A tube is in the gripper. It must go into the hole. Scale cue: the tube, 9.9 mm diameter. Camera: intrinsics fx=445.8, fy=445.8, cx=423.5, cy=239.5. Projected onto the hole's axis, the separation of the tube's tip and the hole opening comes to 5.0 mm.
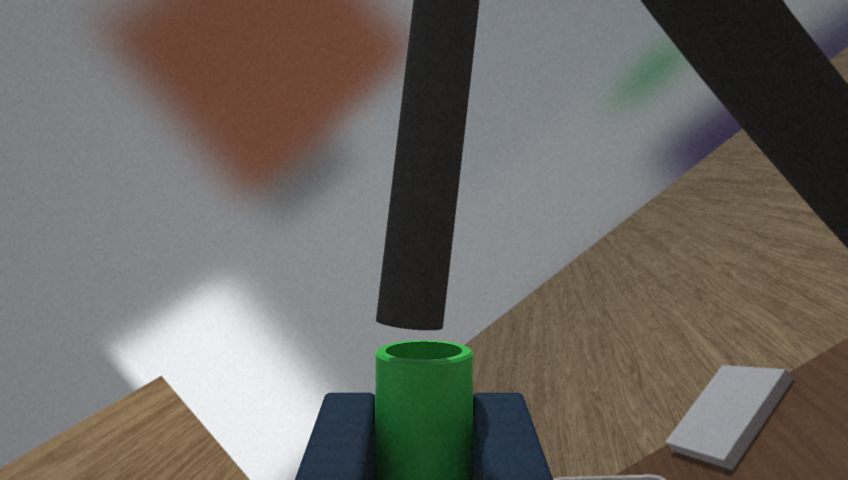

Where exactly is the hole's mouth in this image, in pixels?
(424, 349)
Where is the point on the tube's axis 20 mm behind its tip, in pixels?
(424, 188)
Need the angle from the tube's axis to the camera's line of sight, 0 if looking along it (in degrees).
81.2
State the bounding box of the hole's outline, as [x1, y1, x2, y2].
[385, 341, 462, 359]
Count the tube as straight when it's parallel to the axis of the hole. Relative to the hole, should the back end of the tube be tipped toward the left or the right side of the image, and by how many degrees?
Toward the left side, 6.5 degrees
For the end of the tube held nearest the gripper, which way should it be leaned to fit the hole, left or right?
left
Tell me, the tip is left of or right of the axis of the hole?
Left
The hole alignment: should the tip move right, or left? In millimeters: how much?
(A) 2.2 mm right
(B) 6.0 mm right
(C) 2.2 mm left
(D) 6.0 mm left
A
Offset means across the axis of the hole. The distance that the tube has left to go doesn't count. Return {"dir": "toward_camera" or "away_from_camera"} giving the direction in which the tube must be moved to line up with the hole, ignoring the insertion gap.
{"dir": "away_from_camera"}
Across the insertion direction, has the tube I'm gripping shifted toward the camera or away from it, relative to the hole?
It has shifted toward the camera.
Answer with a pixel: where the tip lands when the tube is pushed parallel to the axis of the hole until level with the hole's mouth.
(409, 358)
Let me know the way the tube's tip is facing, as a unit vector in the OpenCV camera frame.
[-0.11, 0.99, -0.04]
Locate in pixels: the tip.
(409, 323)
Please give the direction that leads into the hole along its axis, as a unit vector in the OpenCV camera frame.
[0.00, 1.00, -0.02]
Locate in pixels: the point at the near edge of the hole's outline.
(424, 359)
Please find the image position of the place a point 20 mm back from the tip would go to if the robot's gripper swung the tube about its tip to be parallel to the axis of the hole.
(409, 186)
